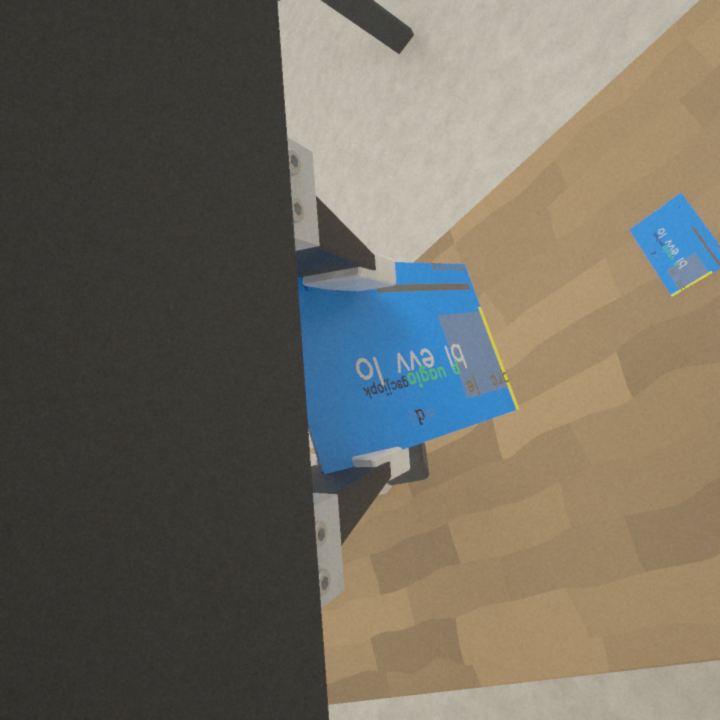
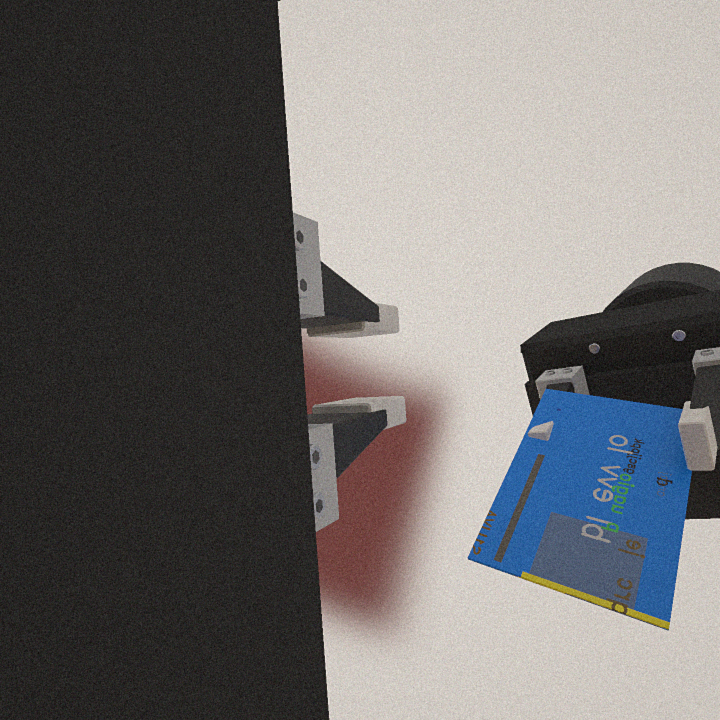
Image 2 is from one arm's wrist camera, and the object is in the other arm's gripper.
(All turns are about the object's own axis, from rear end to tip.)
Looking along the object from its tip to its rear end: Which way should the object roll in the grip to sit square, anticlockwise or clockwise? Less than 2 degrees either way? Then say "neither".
anticlockwise
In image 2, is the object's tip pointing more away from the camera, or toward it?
toward
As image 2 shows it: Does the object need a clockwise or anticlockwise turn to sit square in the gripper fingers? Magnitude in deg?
anticlockwise, 16 degrees
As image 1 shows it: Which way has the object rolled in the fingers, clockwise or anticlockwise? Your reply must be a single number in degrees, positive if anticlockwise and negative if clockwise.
16
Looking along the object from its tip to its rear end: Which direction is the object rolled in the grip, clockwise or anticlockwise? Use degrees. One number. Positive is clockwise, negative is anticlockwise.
16
